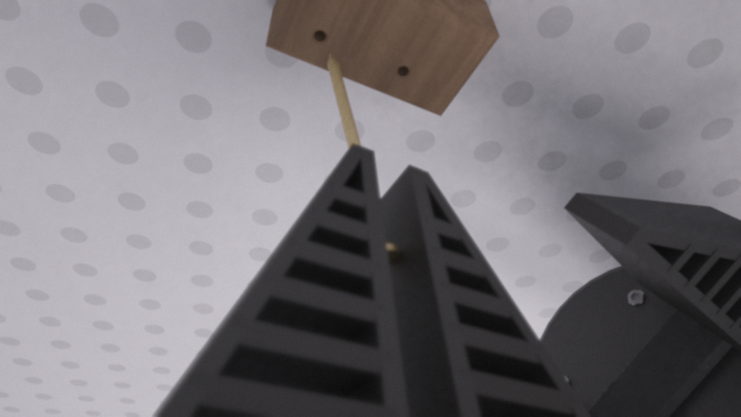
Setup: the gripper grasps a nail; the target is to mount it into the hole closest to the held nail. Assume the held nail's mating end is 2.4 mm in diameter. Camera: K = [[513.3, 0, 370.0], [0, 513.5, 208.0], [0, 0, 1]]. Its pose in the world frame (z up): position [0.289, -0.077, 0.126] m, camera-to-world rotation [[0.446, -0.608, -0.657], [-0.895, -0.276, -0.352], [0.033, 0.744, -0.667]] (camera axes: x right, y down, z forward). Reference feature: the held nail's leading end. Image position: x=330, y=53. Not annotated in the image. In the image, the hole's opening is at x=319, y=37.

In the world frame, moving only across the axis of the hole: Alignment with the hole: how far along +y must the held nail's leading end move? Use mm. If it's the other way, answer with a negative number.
+2

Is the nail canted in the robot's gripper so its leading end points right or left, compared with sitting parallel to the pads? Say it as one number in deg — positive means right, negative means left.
-12.9

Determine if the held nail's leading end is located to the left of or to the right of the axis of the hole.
right

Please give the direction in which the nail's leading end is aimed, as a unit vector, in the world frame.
[0.02, 0.21, -0.98]

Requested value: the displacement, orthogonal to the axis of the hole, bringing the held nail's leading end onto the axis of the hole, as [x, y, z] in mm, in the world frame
[-2.0, 1.9, 0.0]

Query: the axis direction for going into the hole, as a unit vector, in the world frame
[0.00, 0.00, -1.00]

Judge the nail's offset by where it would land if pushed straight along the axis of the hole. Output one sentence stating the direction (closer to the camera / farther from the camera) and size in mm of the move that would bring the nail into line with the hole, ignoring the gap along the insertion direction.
Move it 1 mm farther from the camera.

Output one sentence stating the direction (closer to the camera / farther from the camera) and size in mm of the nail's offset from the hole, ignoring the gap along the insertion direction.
The nail is 1 mm closer to the camera.

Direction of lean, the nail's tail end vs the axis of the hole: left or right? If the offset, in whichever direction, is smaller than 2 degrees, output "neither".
right

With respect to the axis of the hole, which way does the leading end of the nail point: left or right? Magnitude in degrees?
left, 10.9 degrees

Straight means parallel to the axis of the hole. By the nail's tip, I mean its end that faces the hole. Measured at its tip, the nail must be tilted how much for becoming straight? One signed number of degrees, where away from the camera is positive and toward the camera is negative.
+5.4°

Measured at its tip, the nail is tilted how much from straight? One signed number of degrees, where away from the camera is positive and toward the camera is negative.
-5.4°
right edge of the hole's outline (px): x=326, y=37
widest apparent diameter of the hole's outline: 13 px
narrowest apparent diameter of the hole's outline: 11 px
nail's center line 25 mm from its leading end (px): x=352, y=138
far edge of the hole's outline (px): x=319, y=42
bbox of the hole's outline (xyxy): [313, 31, 326, 42]
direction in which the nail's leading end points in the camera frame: [-0.21, -0.80, 0.56]
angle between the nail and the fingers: 13.0 degrees
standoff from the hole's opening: 9 mm
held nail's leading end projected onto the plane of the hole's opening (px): x=331, y=33
